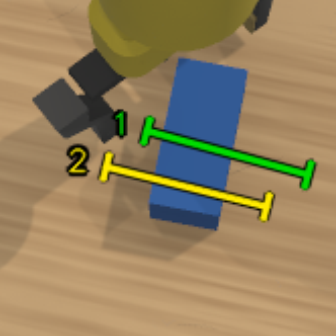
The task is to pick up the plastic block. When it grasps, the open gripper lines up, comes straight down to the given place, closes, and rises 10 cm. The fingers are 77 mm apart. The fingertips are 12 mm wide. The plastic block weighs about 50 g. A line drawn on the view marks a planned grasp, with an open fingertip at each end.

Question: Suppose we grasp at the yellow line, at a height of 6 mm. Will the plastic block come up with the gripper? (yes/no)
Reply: yes
